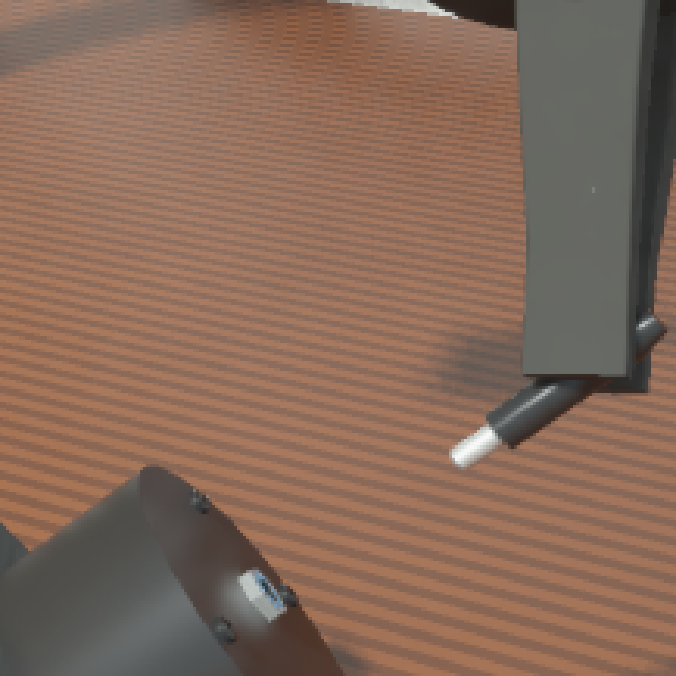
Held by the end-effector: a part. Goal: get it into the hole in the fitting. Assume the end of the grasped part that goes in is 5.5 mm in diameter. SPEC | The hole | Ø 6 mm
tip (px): (455, 463)
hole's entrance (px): (268, 590)
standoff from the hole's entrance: 50.3 mm
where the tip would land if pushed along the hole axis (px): (262, 596)

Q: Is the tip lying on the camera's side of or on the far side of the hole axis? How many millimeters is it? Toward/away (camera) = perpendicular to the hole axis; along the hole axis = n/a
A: Can't tell exactly from this view: probably between 14.0 mm to the camera's side and 1.0 mm to the camera's side. A closer look or another angle would help.
